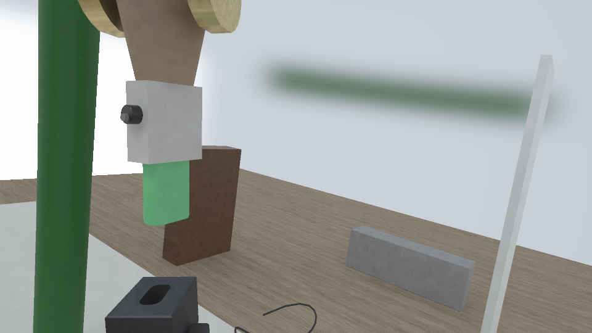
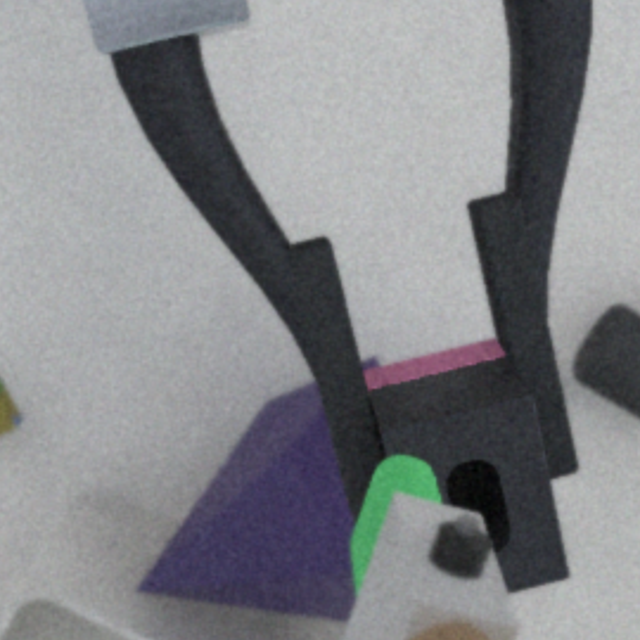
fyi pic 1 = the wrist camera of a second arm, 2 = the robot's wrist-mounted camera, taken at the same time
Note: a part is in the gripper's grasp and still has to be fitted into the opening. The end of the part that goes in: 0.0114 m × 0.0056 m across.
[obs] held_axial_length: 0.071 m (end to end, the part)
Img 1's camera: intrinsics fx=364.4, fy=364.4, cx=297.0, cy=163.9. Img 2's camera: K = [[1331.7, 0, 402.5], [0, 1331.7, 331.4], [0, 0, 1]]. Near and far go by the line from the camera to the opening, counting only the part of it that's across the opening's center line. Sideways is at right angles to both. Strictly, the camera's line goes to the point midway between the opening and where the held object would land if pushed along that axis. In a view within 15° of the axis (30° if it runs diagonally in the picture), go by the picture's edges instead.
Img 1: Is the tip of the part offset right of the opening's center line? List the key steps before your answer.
Tip at [167, 219], opening at [155, 294]
Gap along the axis ≈ 26.7 mm
Pushed straight in, it lands at [173, 322]
Its miss has a component of 15.9 px right
Scale that way ≈ 3.99 px/mm
Offset = 15.9 / 3.99 = 4.0 mm
=> yes

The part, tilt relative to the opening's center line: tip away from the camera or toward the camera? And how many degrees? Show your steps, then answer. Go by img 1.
If it were straight, the part would be seen about 74° from end-on
It's seen about 75° from end-on
Its back end leans 75 - 74 = 1° away from the camera, so its tip points toward the camera
=> 1° toward

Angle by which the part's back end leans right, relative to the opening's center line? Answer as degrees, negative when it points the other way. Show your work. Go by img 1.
Tip at [167, 219]
30 mm back along its center line: [166, 93]
If it were straight, that would be at [160, 93]
The difference has a component of 6.0 px right
At about 4.62 px/mm, that's 6.0 / 4.62 = 1.3 mm
Its back end leans asin(1.3 / 30) = 2° that way, so its tip points left
=> +2

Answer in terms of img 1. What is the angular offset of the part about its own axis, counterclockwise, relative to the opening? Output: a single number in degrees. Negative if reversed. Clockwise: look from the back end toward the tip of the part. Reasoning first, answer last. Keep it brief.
Across its tip, its midline runs from [148, 225] to [184, 215]
Matched to the opening, that would run from [158, 226] to [174, 214]
So it's rolled about 31° clockwise
=> -31

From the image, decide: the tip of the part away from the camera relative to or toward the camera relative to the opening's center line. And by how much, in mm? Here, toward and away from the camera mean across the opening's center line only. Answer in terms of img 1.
17.1 mm toward

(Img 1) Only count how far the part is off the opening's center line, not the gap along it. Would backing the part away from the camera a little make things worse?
No
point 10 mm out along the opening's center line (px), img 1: [153, 261]
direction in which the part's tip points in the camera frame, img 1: [-0.03, 0.99, 0.12]
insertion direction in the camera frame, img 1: [0.00, 0.99, 0.15]
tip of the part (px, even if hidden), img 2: [392, 510]
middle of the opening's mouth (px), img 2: [478, 508]
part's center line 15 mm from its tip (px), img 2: [407, 591]
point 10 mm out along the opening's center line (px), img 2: [495, 546]
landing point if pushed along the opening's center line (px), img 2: [364, 413]

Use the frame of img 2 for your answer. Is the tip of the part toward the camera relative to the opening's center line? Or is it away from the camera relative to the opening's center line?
toward

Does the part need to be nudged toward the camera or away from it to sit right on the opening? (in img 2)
Away from it
